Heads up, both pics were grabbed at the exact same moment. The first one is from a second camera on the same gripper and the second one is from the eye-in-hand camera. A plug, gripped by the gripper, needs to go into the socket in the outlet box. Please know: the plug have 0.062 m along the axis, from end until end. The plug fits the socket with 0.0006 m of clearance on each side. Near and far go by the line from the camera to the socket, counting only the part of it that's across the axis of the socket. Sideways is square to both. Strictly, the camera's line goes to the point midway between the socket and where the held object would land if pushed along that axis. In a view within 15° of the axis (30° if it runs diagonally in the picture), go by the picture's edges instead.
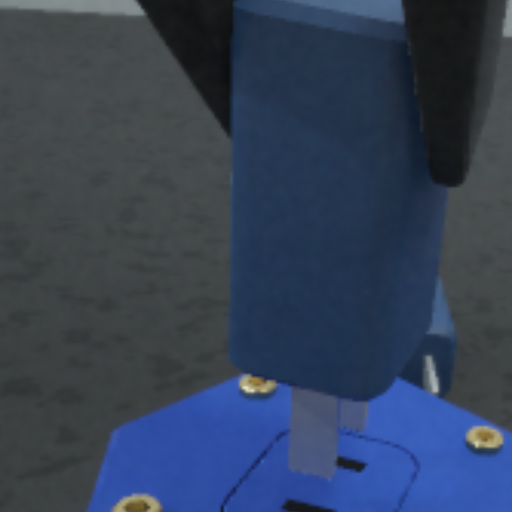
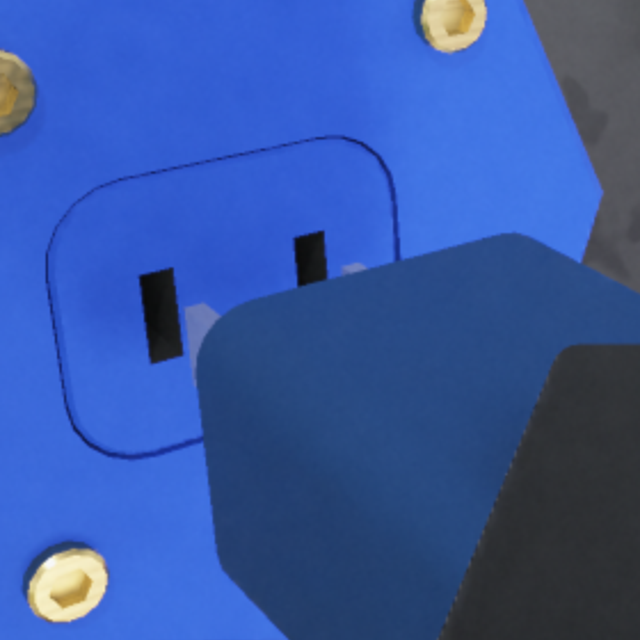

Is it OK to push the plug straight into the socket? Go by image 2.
Yes. It's lined up and straight, so guide it straight in.
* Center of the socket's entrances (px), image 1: (325, 485)
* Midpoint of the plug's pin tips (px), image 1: (328, 449)
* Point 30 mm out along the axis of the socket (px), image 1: (338, 301)
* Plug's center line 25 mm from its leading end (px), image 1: (340, 292)
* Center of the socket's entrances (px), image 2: (239, 295)
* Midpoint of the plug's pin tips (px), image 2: (275, 320)
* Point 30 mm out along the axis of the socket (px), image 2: (430, 436)
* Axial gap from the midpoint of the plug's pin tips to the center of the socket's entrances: 6 mm
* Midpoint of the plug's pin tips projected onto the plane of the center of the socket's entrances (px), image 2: (241, 295)
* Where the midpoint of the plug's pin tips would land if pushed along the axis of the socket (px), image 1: (326, 484)
